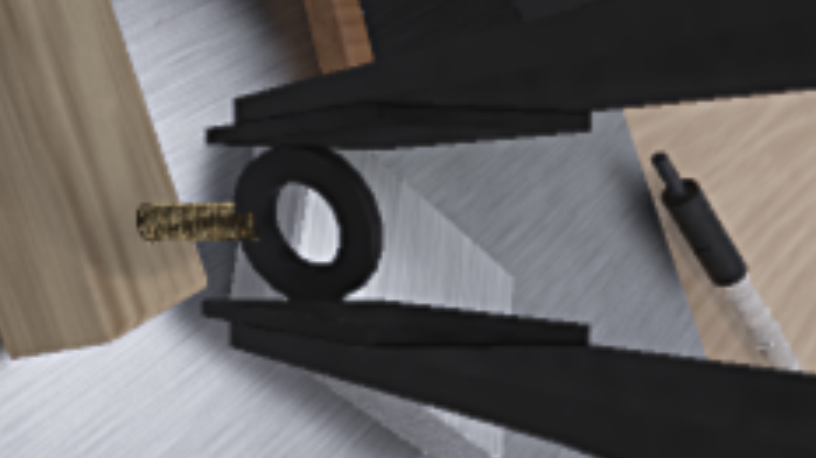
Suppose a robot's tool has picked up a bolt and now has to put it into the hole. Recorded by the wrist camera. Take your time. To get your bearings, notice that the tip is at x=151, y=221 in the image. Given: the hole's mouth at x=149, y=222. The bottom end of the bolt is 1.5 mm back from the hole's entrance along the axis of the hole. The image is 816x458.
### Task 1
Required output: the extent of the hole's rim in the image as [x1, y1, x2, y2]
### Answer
[137, 203, 162, 241]

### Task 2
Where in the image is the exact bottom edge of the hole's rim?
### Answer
x=154, y=241

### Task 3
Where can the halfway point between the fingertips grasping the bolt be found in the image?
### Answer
x=292, y=223

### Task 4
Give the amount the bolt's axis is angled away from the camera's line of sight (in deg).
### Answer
47.2°

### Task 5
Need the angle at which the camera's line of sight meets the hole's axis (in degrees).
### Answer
50.7°

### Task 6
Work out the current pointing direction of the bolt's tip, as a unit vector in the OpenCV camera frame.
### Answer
[-0.69, 0.01, 0.72]

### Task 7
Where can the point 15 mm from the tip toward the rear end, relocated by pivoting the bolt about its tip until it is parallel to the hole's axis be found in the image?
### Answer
x=264, y=194

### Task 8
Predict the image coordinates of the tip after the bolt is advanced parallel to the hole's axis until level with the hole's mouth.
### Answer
x=141, y=223

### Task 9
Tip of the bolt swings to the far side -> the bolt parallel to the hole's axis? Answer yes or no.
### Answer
no

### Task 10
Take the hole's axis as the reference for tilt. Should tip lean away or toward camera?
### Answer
toward

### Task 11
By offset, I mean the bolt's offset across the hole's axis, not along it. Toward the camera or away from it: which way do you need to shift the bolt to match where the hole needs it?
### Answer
Away

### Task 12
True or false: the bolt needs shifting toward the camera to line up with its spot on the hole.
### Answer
False

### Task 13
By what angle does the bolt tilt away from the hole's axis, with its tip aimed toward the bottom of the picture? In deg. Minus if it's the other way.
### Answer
-10.4

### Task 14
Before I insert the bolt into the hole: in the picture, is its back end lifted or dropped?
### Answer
Dropped
